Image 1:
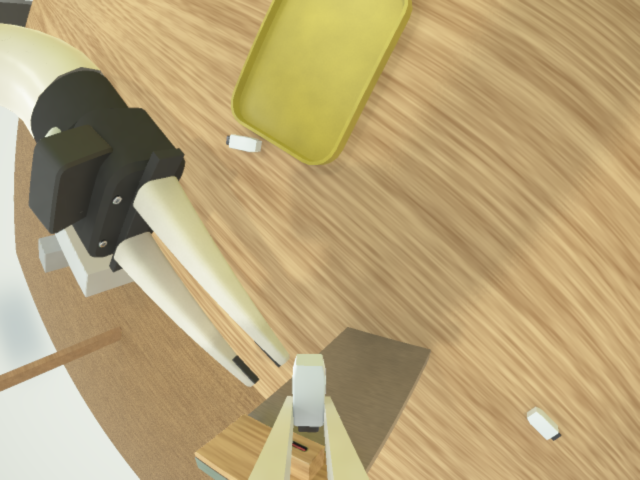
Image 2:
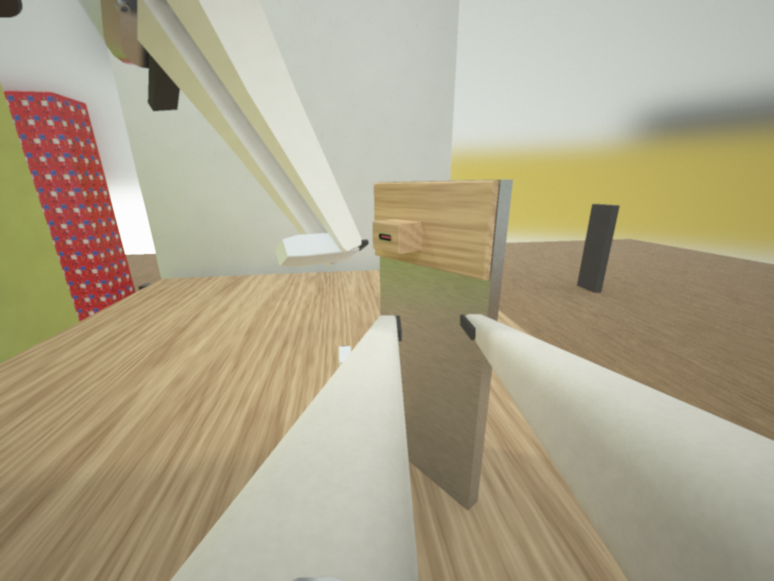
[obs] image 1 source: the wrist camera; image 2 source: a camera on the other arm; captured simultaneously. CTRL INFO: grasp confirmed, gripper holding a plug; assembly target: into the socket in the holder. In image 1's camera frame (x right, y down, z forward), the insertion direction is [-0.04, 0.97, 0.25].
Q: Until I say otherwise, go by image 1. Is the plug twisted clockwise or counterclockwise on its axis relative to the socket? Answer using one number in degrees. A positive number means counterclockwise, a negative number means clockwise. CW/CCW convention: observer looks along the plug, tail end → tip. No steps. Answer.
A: +32
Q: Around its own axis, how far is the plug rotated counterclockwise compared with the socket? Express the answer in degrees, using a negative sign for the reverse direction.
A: +32
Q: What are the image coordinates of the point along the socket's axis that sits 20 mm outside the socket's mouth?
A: [298, 412]
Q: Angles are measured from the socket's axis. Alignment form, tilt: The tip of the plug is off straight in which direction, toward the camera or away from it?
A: The tip is off straight by 2° away from the camera.
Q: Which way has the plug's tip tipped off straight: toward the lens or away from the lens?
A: Away from the lens, by 2°.
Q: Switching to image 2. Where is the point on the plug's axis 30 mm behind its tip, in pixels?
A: [298, 251]
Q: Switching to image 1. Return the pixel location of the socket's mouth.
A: [298, 446]
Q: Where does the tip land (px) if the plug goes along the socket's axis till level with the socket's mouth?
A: [307, 445]
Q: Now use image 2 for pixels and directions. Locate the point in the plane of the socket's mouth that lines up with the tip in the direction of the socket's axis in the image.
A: [380, 242]
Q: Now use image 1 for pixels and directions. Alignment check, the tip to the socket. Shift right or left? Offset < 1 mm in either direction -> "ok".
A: left
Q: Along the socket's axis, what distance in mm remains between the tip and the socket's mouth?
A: 9.4 mm
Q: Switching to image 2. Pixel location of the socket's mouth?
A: [385, 237]
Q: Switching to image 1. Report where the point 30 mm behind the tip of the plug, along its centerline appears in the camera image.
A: [309, 374]
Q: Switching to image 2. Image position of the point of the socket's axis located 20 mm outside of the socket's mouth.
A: [346, 242]
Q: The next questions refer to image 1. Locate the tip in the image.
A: [308, 430]
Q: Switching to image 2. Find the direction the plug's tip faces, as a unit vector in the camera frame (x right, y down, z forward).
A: [0.76, -0.18, 0.62]
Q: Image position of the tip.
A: [363, 245]
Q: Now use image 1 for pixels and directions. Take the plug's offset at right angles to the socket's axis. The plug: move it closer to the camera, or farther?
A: Closer
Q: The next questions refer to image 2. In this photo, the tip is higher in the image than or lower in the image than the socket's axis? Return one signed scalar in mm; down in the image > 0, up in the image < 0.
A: +2.1
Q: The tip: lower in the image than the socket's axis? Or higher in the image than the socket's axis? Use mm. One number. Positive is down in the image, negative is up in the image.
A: +2.1
